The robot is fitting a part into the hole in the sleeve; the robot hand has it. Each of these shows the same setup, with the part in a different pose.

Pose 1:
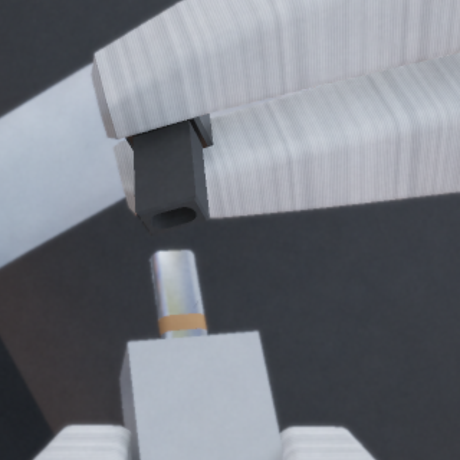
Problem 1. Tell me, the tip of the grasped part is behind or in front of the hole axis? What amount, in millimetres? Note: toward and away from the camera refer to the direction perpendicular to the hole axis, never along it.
in front, 2 mm

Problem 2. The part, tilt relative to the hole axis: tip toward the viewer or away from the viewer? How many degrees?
toward, 7 deg

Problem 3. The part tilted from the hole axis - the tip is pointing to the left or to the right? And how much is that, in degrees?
left, 4 deg
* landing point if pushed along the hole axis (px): [169, 211]
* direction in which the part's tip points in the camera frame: [-0.16, -0.81, 0.56]

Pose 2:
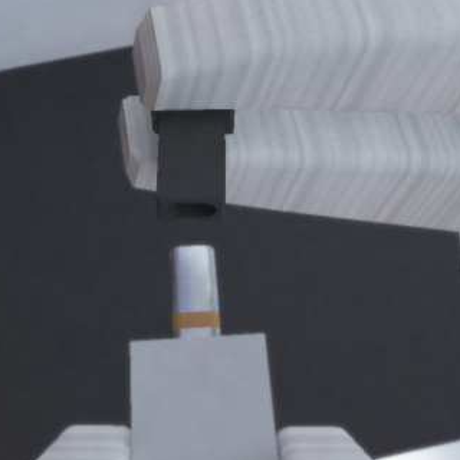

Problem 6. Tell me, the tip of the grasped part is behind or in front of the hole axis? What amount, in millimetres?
behind, 3 mm

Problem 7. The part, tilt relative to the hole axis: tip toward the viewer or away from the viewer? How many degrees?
toward, 1 deg

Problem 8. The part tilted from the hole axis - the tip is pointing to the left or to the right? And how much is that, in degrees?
left, 4 deg
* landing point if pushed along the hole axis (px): [192, 221]
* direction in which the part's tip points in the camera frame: [-0.07, -0.84, 0.53]

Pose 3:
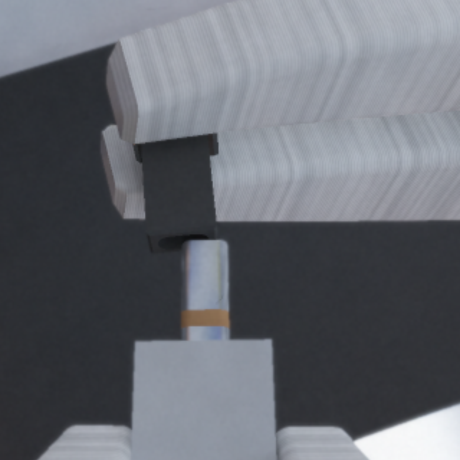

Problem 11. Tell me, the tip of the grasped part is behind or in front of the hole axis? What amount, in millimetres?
0 mm

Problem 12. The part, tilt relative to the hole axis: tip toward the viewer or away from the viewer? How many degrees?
toward, 6 deg

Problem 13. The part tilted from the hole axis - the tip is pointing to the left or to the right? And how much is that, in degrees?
right, 5 deg
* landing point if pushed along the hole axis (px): [204, 240]
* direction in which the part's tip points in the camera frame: [0.00, -0.89, 0.45]

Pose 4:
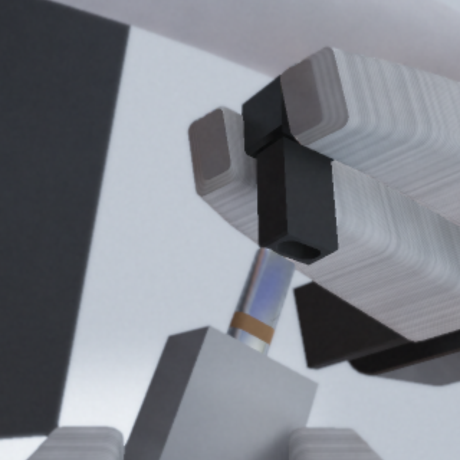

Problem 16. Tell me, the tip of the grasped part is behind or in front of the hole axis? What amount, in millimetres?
in front, 3 mm

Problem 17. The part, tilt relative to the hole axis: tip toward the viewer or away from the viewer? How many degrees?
toward, 2 deg

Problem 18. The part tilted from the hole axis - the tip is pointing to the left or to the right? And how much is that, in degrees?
right, 19 deg
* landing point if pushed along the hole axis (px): [275, 241]
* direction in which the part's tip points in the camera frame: [0.34, -0.82, 0.46]

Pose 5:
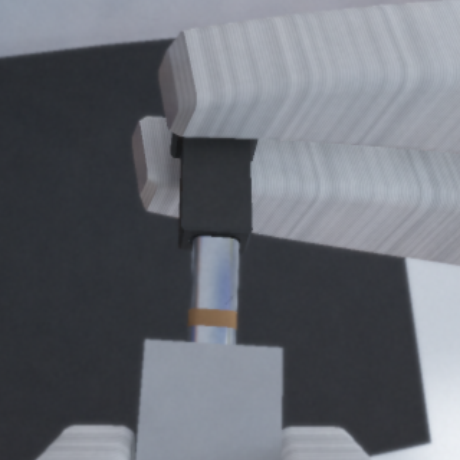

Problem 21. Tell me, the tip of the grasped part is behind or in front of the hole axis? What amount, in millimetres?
in front, 1 mm

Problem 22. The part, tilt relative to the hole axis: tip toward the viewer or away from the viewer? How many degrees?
toward, 11 deg

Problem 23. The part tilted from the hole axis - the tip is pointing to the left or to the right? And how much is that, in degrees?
right, 3 deg
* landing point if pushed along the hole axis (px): [216, 237]
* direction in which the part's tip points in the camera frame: [0.05, -0.92, 0.39]

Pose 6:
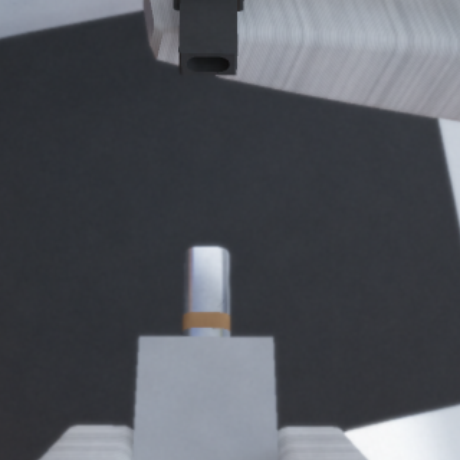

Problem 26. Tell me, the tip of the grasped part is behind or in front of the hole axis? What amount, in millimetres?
0 mm

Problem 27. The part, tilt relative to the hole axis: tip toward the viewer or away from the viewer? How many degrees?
0 deg

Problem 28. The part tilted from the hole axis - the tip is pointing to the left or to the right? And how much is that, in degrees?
0 deg
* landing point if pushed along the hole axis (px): [208, 64]
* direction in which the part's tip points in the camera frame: [0.01, -0.83, 0.55]

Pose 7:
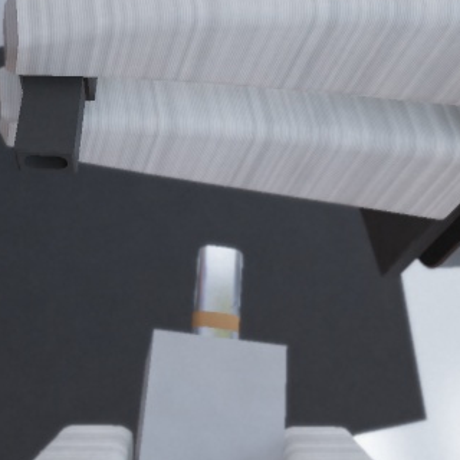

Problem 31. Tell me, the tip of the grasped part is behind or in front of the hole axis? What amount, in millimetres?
in front, 11 mm

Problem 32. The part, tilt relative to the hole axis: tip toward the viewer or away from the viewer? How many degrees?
toward, 1 deg

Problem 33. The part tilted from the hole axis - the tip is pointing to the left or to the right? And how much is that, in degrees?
right, 4 deg
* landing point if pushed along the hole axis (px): [220, 136]
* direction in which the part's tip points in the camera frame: [0.07, -0.83, 0.55]
